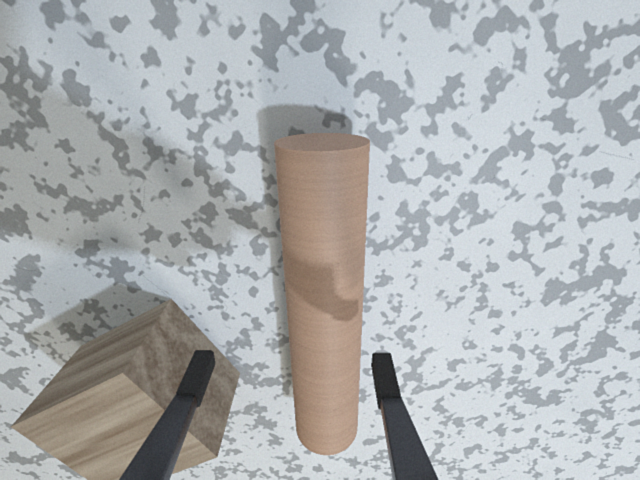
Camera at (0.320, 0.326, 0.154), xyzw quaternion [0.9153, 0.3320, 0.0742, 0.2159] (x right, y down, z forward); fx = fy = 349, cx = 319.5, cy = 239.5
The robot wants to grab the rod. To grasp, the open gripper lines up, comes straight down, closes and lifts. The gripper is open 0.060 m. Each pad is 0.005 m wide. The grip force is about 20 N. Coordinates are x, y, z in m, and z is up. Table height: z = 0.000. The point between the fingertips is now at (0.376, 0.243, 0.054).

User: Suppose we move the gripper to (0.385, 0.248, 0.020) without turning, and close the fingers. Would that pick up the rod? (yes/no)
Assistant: yes

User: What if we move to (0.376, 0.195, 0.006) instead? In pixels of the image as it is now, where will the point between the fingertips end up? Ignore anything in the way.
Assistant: (247, 341)

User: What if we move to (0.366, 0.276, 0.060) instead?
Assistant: (332, 299)

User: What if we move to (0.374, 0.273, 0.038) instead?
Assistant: (340, 278)

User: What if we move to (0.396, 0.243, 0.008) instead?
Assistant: (330, 309)

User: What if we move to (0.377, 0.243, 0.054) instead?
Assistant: (295, 359)

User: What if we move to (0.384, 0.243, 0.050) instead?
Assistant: (309, 359)

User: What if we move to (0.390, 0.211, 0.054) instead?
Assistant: (275, 415)
